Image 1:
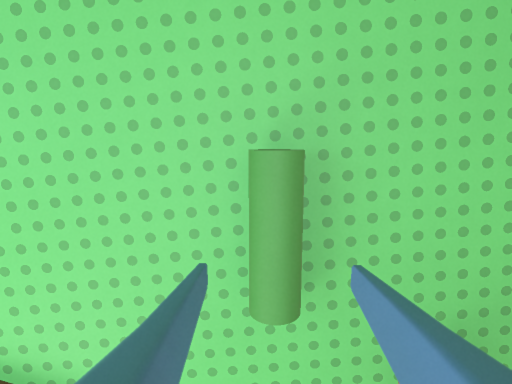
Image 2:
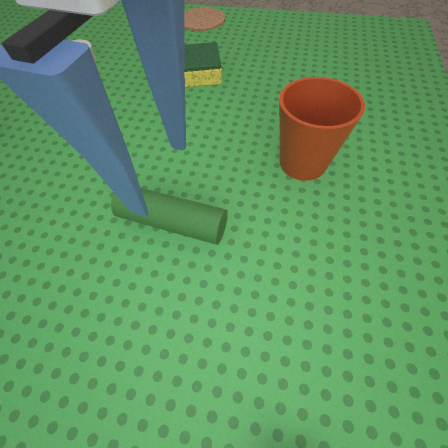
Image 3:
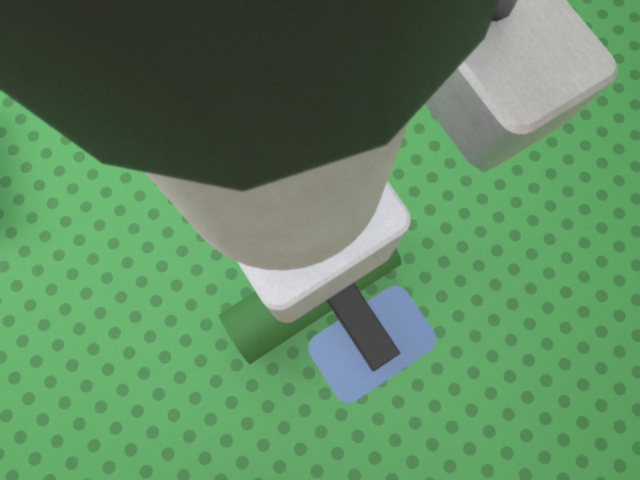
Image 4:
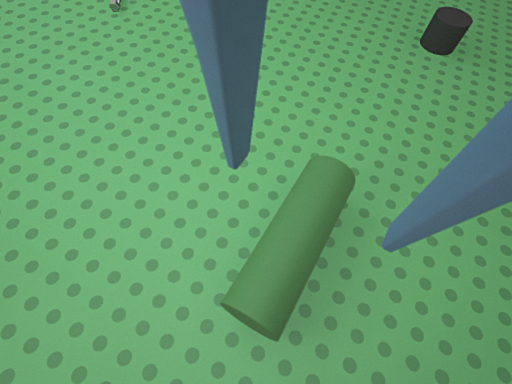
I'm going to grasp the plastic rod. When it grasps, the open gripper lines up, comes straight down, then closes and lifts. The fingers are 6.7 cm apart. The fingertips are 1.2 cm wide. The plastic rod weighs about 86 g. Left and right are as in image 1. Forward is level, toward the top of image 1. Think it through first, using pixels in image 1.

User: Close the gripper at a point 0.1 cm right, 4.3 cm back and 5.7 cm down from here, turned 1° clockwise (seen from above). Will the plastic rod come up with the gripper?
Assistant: Open fingertips: (224, 297) and (324, 301)
Their height above the table: 1.4 cm
Way in: clear.
The fingers overlap it by 2.1 cm from their tips.
Width at the pads: 3.3 cm
Once gripped, the pads press on it head-on.
Weight: about 86 g
Center of mass: (275, 233), 4.9 cm horizontally from the middle of where it's gripped
The pads can hold that.
Answer: Yes
